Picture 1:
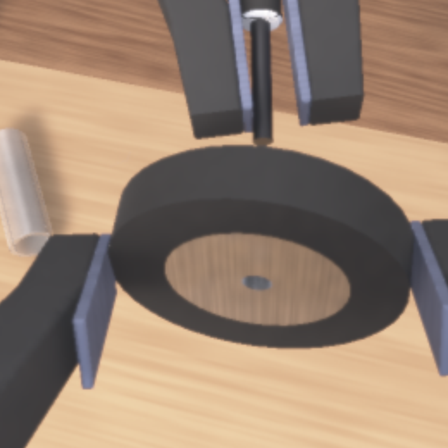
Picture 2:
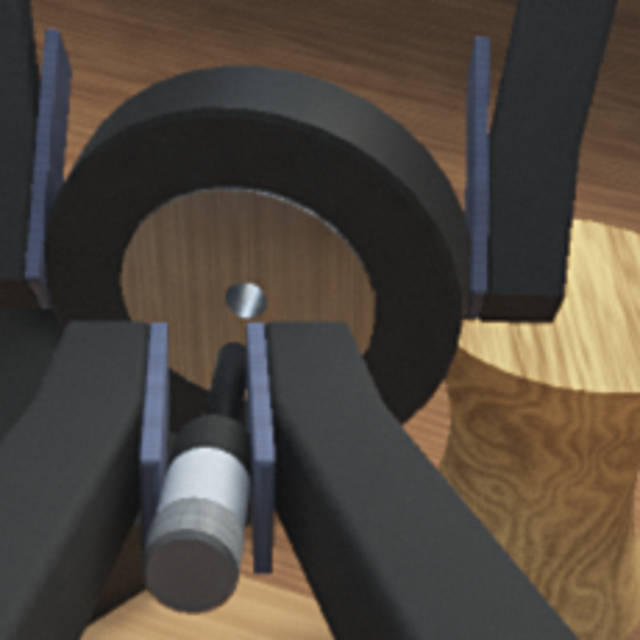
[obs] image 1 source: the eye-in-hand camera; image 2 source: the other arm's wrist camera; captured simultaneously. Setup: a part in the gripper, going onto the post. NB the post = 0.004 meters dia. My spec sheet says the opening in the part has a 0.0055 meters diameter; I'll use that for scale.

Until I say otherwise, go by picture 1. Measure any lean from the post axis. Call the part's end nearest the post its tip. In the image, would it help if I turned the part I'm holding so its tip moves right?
No
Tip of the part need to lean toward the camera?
Yes
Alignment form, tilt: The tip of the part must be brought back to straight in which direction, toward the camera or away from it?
The tip must be brought back 15° toward the camera.
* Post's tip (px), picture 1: (263, 141)
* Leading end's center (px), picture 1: (264, 230)
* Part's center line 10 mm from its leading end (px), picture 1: (257, 277)
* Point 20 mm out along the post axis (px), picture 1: (265, 244)
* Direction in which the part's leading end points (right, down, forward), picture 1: [0.15, -0.88, 0.46]
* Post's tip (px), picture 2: (234, 357)
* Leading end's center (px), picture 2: (246, 300)
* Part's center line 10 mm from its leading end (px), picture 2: (263, 256)
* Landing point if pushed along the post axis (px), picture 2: (234, 355)
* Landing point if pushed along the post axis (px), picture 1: (262, 141)
